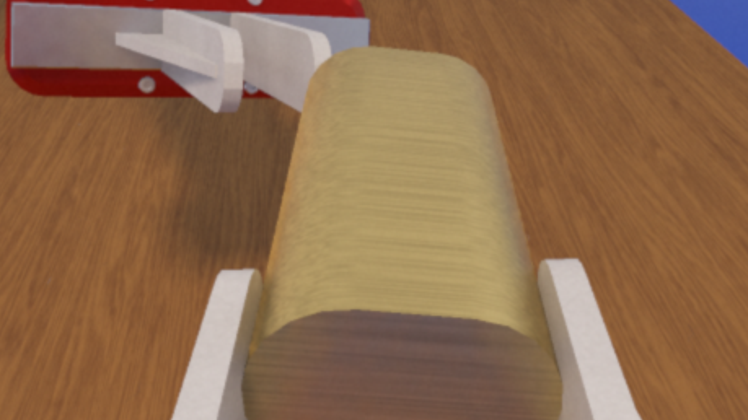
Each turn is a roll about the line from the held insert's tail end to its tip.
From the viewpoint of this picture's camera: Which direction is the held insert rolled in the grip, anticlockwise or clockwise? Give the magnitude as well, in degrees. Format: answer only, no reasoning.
clockwise, 8°
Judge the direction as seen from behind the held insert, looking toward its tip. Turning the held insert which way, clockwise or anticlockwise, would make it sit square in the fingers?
anticlockwise
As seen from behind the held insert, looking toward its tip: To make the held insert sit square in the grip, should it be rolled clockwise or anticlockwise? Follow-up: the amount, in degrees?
anticlockwise, 8°
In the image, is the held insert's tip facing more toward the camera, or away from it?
away
